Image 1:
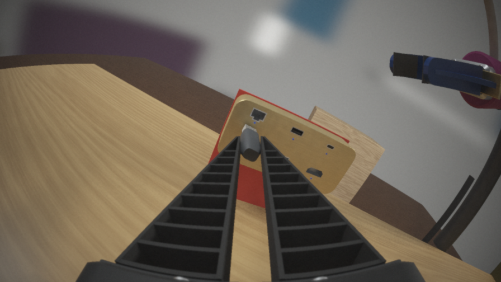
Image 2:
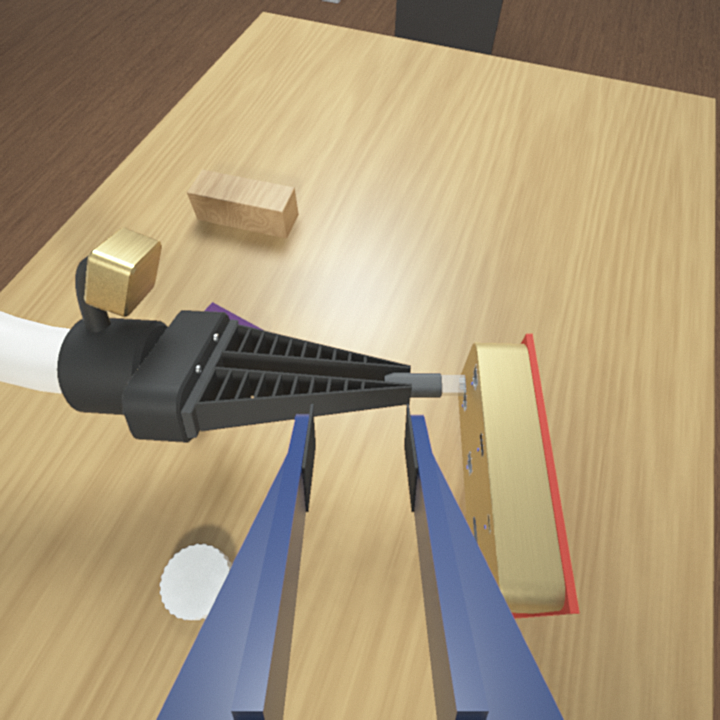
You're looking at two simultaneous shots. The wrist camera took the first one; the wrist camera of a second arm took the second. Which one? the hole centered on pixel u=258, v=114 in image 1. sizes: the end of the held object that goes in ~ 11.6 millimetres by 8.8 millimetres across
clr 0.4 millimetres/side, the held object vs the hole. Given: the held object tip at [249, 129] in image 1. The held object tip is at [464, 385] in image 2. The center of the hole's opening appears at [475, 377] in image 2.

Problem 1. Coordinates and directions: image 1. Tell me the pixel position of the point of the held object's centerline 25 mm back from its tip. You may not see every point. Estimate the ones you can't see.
[249, 140]

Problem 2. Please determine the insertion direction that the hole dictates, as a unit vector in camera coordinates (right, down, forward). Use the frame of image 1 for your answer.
[-0.02, -0.38, 0.92]

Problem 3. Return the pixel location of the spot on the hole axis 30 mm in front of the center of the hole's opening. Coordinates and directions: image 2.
[425, 375]

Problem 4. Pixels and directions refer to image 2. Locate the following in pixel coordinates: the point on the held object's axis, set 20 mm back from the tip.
[433, 385]

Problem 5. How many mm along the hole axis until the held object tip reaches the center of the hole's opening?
3.2 mm

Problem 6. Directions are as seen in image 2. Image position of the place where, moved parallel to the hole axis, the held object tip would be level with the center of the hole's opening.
[469, 385]

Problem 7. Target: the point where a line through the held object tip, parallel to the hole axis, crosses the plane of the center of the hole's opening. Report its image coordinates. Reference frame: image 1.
[249, 128]

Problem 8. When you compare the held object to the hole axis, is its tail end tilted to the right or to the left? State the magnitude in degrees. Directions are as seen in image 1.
0°

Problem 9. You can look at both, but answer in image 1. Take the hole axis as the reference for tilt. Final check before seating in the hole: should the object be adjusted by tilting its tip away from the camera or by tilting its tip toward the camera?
It should be adjusted by tilting its tip 2° away from the camera.

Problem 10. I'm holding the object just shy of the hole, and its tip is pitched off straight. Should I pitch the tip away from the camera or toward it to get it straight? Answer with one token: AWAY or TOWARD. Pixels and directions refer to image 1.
AWAY

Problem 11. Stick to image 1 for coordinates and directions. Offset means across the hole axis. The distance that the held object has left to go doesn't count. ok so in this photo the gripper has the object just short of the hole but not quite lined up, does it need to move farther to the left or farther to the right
farther to the right

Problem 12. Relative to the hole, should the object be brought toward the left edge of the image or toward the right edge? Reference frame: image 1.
It should be brought toward the right edge.

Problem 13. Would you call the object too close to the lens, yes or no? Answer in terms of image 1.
No

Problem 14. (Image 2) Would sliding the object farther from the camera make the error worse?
Yes

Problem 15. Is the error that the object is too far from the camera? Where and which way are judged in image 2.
Yes
